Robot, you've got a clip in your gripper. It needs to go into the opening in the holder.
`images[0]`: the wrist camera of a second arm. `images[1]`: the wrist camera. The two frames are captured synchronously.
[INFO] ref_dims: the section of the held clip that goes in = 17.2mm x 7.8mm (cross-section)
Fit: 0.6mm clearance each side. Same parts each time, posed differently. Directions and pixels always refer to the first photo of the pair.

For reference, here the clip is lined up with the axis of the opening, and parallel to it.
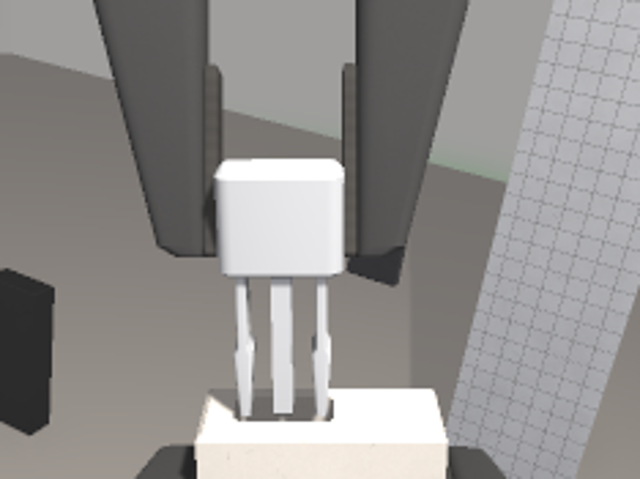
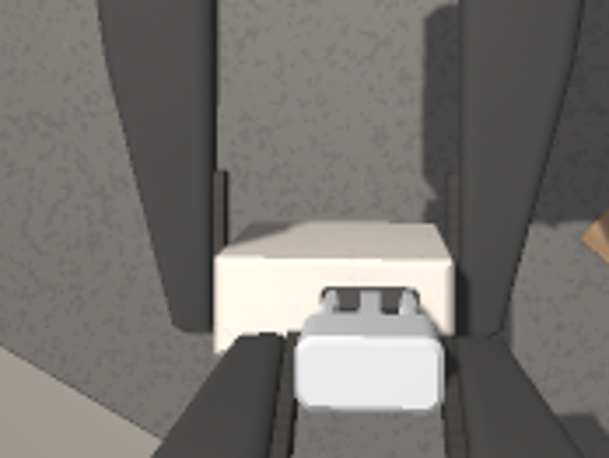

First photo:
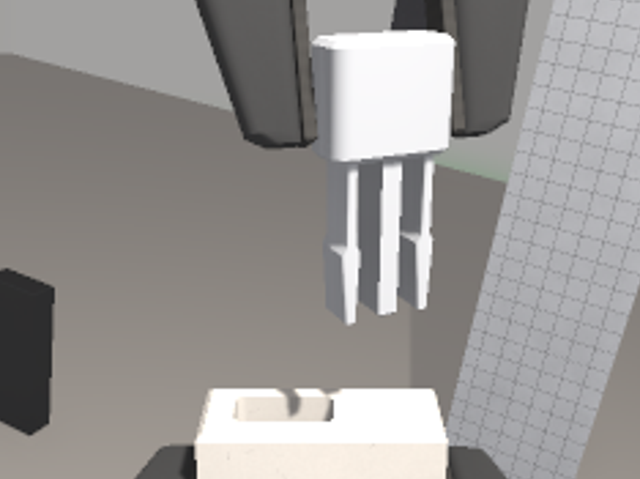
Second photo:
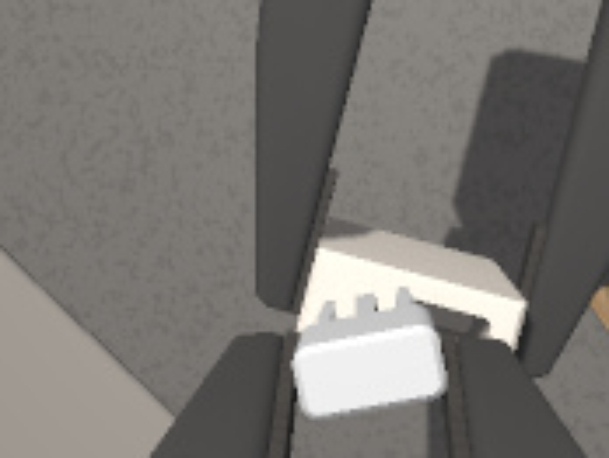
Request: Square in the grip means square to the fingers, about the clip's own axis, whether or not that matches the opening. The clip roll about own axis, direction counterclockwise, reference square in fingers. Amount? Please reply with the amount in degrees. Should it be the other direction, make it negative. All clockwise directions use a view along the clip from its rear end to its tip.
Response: +12

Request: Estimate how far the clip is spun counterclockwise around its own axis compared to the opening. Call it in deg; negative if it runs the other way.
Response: +26

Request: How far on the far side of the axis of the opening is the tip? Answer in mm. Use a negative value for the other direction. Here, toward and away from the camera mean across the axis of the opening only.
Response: -3.1

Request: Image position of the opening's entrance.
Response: [284, 408]

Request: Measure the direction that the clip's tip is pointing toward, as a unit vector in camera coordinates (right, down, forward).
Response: [0.01, 0.93, 0.36]

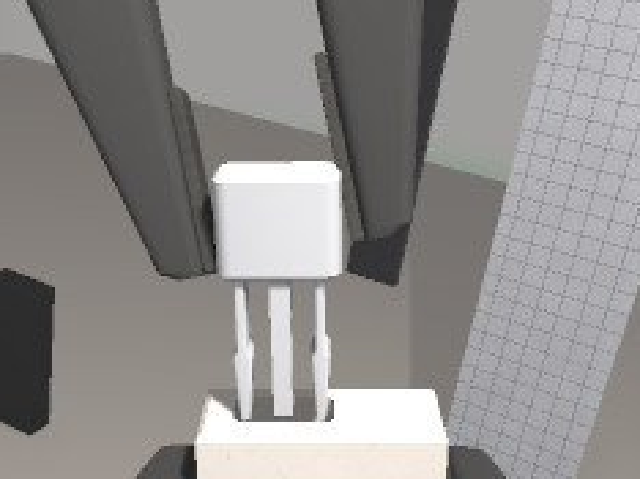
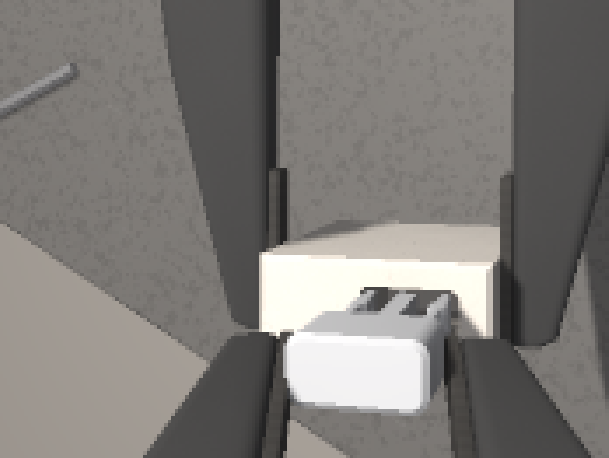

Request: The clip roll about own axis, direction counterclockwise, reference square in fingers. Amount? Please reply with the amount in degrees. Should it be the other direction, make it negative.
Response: 0

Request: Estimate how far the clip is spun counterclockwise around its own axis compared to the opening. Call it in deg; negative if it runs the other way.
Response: 0

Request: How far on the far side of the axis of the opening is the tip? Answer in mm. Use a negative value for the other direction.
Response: 0.0

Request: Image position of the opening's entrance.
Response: [284, 408]

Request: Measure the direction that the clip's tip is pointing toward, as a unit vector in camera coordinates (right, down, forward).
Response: [0.02, 0.94, 0.35]

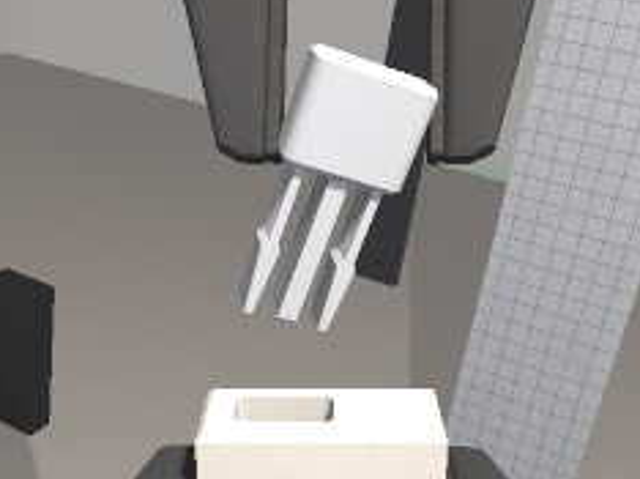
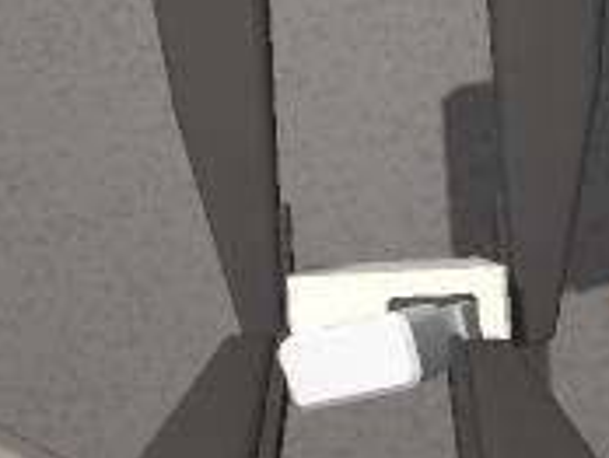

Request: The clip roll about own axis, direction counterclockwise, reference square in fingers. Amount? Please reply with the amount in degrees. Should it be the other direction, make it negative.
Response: +15

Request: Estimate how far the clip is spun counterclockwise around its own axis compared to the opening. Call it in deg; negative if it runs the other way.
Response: +11

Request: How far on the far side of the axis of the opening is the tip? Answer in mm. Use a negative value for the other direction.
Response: +0.4

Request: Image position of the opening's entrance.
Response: [284, 408]

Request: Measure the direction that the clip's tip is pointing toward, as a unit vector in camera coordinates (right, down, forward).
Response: [-0.33, 0.88, 0.34]

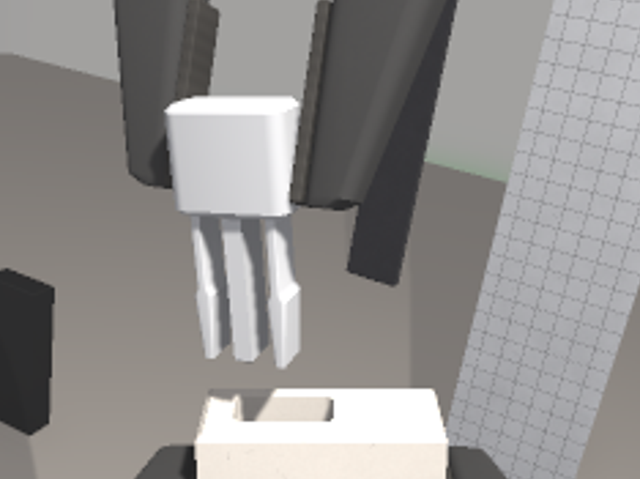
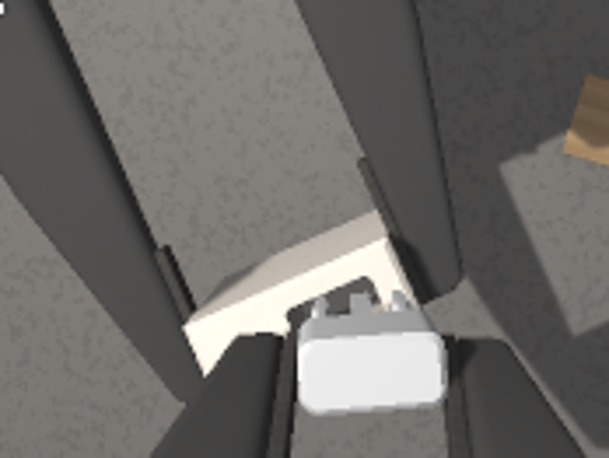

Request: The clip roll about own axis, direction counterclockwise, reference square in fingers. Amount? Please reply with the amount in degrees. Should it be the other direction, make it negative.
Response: +5

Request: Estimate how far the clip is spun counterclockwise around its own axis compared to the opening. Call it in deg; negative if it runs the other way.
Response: -20

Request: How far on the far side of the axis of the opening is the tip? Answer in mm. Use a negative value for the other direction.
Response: +0.3

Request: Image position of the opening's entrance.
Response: [284, 408]

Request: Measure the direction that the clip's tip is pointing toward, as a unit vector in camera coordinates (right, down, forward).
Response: [0.06, 0.94, 0.34]
